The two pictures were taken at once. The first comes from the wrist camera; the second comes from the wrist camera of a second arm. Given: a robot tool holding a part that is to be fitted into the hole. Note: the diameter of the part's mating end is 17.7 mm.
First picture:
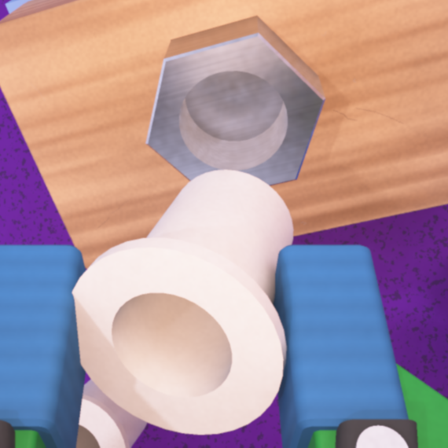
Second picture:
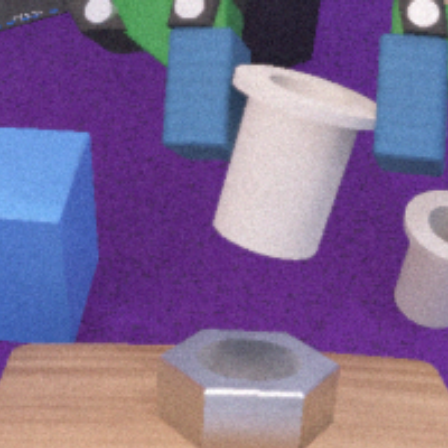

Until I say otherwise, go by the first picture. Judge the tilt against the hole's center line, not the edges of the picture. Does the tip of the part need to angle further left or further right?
Further left
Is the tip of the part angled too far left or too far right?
Too far right
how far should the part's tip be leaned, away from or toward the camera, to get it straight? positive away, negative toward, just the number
-4°
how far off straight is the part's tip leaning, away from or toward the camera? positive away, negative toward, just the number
+4°
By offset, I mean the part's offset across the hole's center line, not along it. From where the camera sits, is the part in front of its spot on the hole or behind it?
behind
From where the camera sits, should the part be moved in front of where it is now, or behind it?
in front
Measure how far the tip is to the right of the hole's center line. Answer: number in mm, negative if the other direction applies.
+0.4
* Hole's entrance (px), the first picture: [233, 122]
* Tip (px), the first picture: [231, 226]
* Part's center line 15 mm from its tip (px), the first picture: [201, 284]
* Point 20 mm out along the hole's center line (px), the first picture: [230, 180]
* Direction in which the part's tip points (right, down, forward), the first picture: [0.29, -0.38, 0.88]
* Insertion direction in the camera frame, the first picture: [0.07, -0.46, 0.89]
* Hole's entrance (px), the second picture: [249, 358]
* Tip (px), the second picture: [265, 234]
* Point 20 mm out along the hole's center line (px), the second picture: [257, 247]
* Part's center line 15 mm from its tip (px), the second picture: [290, 154]
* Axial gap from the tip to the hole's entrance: 20.2 mm
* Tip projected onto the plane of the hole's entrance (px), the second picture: [257, 343]
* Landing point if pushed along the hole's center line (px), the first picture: [233, 162]
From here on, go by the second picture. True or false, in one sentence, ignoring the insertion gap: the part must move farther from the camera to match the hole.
False, it must not move farther from the camera.
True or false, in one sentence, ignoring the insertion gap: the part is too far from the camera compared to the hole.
True, it is too far from the camera.
